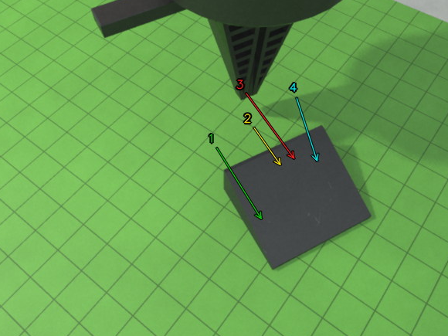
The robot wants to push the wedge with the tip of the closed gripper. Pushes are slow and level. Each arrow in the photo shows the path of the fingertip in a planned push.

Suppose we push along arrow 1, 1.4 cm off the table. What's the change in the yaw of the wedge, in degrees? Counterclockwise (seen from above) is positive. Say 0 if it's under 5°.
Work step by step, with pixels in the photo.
The push goes from (216, 147) to (261, 218).
In the photo, it goes mostly down.
The center of mass is at (290, 187). Projected to the push's height, it's at (292, 180).
The push's line passes left of the center of mass.
Pushing down, left of the center of mass, turns it counterclockwise.
Answer: 41
